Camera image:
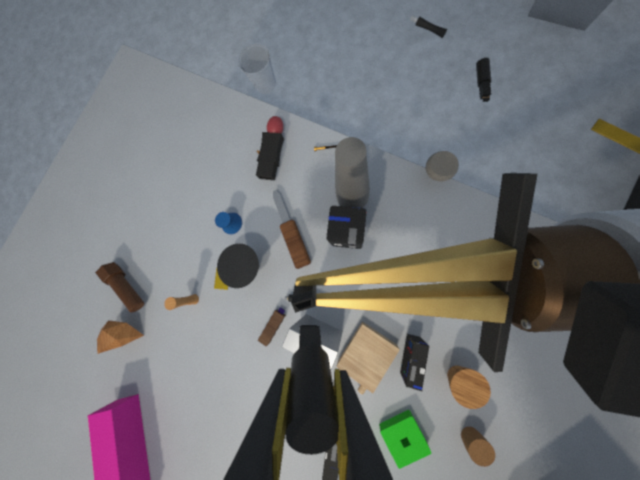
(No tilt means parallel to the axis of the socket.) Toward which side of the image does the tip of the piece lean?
Left
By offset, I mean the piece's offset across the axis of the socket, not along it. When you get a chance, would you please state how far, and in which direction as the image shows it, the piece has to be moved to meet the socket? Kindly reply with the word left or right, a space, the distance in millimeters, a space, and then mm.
left 3.6 mm
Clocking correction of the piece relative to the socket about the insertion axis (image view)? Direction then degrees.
CCW 21 deg
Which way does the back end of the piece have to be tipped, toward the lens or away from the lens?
Away from the lens
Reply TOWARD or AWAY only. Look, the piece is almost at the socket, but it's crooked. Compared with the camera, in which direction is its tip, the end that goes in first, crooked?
AWAY
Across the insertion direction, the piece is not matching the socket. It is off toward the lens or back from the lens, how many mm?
Back from the lens, 5.2 mm.
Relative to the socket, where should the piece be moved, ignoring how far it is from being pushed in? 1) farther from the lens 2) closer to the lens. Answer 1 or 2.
2
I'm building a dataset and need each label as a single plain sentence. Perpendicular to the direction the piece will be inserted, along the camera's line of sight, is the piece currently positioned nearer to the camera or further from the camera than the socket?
It is positioned further from the camera.
